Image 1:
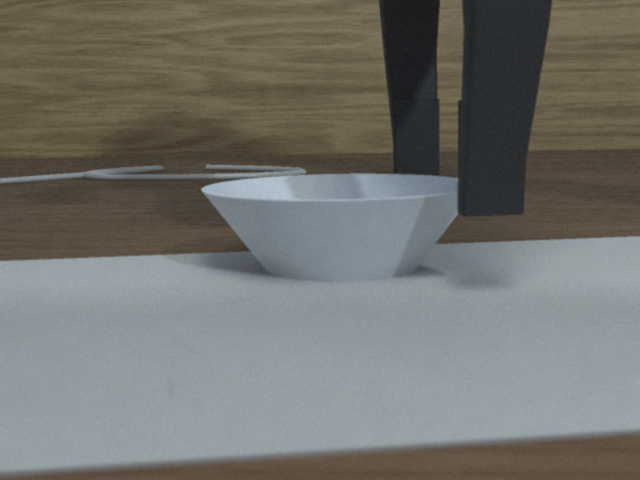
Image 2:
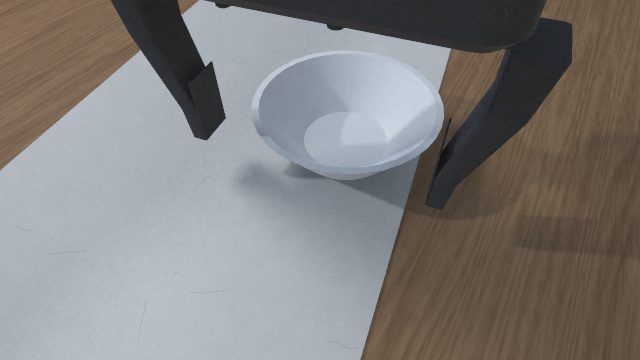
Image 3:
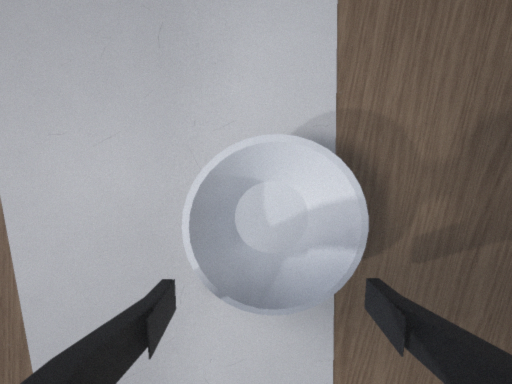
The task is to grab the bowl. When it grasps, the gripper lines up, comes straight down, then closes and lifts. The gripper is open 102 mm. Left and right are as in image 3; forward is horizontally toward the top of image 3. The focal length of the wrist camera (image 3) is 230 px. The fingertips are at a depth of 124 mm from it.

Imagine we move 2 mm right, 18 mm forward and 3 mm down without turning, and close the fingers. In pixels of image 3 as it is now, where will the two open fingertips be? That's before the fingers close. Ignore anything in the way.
[180, 259] and [368, 259]

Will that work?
Yes.
